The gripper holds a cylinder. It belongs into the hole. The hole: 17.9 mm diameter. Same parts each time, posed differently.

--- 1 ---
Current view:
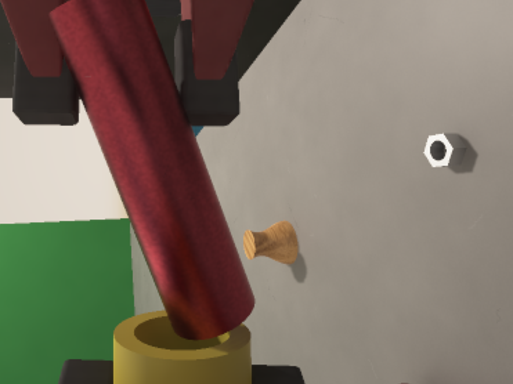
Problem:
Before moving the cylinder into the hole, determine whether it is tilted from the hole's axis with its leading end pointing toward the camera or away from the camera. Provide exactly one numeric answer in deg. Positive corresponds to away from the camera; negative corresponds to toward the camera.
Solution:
13.8

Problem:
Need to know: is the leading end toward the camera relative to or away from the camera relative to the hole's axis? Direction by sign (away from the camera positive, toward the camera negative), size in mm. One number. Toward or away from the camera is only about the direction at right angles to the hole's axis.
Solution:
0.6

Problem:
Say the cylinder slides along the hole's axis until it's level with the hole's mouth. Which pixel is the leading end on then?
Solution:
(213, 330)

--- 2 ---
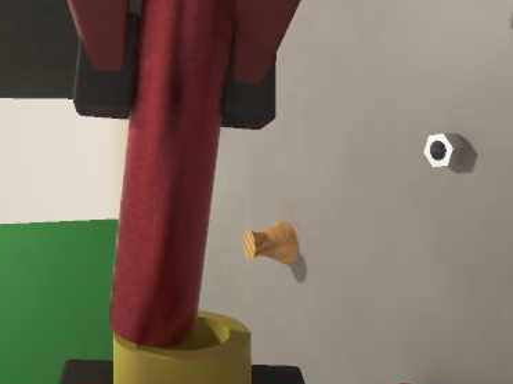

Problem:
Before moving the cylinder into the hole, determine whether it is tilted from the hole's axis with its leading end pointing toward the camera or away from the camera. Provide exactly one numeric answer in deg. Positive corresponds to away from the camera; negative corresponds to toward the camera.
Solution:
8.9

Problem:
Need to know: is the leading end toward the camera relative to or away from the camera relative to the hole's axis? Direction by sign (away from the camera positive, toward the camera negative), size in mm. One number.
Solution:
-0.5

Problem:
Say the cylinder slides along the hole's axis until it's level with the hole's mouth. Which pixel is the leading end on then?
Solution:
(152, 331)

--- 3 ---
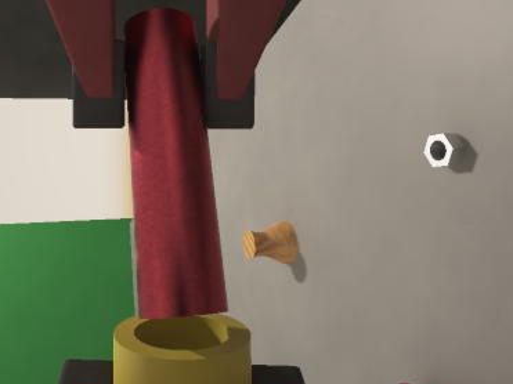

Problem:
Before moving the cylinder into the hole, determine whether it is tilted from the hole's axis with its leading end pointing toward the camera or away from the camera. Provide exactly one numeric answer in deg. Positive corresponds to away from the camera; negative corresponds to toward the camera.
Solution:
-15.2

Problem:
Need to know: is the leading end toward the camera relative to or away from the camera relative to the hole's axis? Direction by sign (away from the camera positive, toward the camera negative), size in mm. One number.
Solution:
-2.2

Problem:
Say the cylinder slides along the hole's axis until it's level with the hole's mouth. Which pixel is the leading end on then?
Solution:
(183, 335)

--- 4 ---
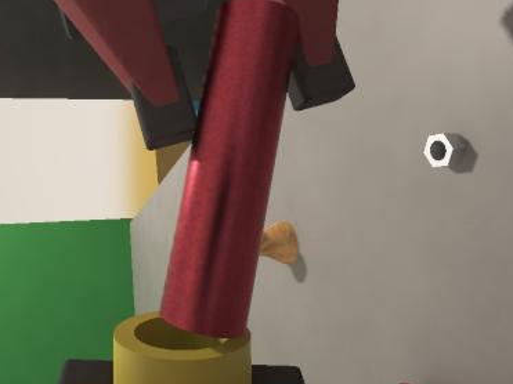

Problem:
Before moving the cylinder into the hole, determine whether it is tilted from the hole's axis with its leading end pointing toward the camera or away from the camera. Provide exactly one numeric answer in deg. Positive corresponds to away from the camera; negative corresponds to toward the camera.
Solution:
-2.7

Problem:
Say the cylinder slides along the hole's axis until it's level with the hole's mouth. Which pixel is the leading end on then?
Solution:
(202, 331)

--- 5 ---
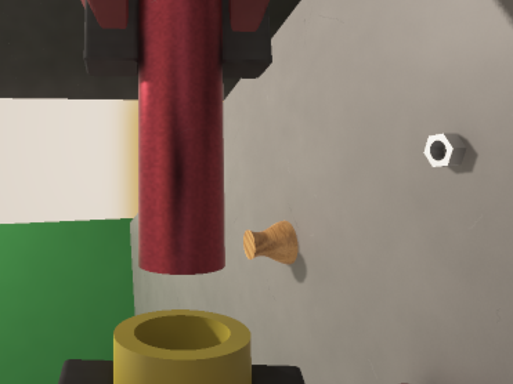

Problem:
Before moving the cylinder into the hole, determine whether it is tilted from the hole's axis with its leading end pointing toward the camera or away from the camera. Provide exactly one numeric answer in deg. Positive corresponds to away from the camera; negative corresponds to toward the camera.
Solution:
0.0

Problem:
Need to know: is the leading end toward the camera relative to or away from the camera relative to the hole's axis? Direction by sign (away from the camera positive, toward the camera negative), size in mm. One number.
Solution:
0.0

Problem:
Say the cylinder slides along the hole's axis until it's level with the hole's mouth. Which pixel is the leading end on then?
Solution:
(181, 330)
